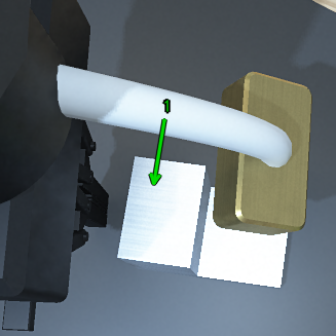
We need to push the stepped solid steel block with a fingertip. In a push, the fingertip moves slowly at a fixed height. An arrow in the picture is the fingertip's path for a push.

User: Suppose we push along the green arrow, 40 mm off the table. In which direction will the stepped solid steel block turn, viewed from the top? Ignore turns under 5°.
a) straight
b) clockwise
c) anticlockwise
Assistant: c
